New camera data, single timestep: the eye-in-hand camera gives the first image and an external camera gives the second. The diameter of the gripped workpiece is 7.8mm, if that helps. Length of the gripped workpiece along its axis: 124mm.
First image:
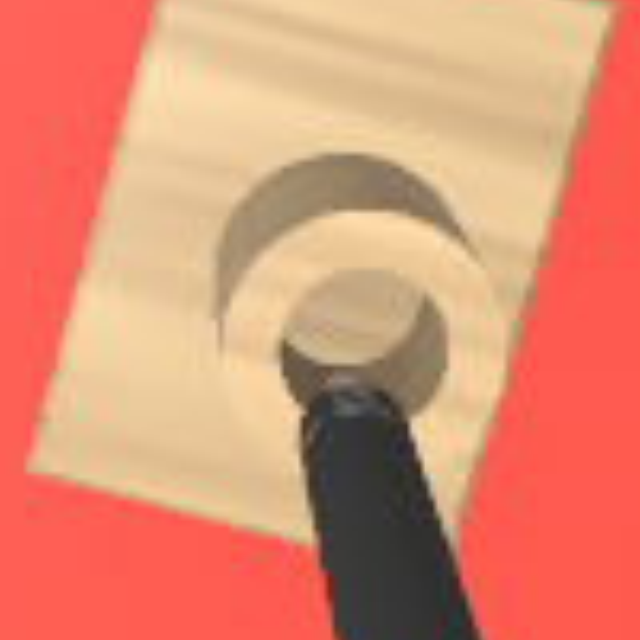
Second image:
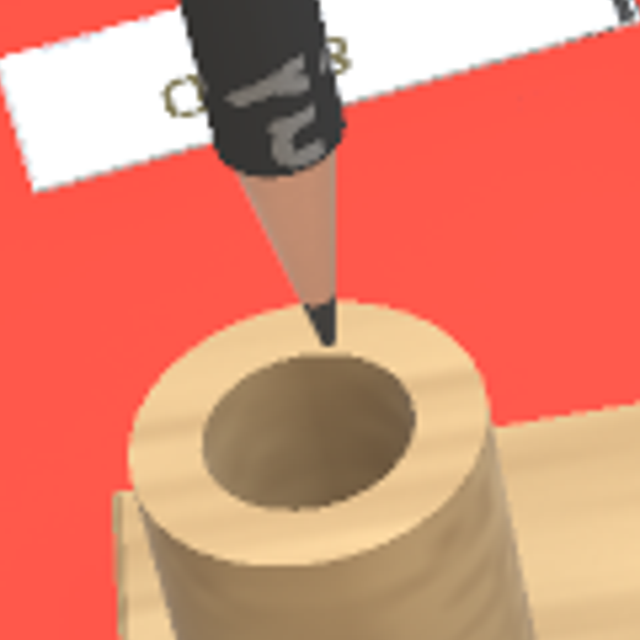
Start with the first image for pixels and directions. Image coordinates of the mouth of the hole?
[364, 351]
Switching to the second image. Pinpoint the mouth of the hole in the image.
[308, 430]
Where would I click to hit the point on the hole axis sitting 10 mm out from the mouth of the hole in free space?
[281, 316]
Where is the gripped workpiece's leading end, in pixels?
[328, 343]
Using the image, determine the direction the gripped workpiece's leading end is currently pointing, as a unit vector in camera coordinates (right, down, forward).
[0.07, 0.73, 0.68]
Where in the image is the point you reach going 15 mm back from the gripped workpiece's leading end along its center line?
[287, 164]
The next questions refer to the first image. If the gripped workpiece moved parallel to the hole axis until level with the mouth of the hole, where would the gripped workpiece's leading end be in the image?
[332, 355]
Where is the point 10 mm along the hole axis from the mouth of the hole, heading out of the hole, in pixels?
[374, 382]
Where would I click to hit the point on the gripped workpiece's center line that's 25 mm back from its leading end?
[361, 465]
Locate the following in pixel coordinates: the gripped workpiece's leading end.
[337, 375]
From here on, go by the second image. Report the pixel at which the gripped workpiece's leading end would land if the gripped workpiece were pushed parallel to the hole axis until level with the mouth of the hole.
[344, 412]
